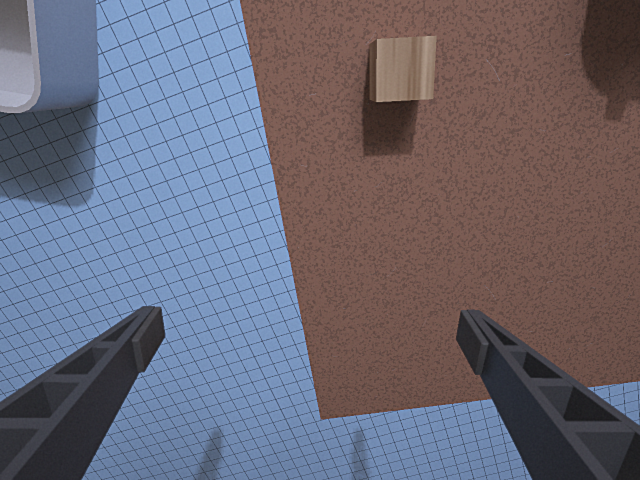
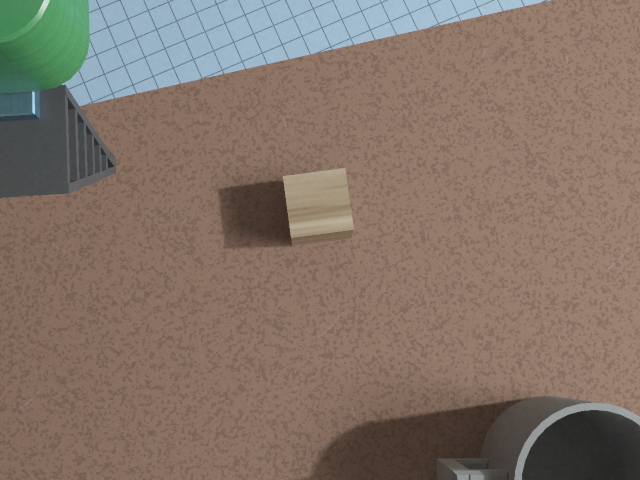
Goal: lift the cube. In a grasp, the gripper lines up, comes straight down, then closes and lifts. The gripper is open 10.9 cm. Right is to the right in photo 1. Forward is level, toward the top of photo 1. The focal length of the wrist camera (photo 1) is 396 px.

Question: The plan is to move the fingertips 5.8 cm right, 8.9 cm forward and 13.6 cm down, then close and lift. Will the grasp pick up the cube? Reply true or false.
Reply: false
